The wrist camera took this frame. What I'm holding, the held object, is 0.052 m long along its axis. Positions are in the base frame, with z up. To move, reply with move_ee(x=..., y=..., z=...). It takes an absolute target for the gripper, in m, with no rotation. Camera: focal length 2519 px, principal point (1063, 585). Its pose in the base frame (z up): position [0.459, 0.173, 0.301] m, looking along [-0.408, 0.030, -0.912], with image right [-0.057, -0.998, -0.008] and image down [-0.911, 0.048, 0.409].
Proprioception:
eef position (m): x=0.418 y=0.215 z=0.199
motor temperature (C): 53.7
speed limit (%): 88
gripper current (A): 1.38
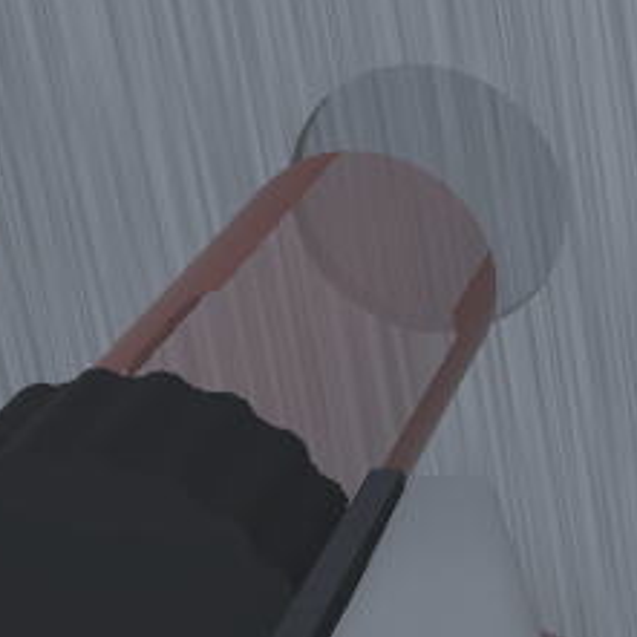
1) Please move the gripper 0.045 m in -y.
move_ee(x=0.418, y=0.170, z=0.199)
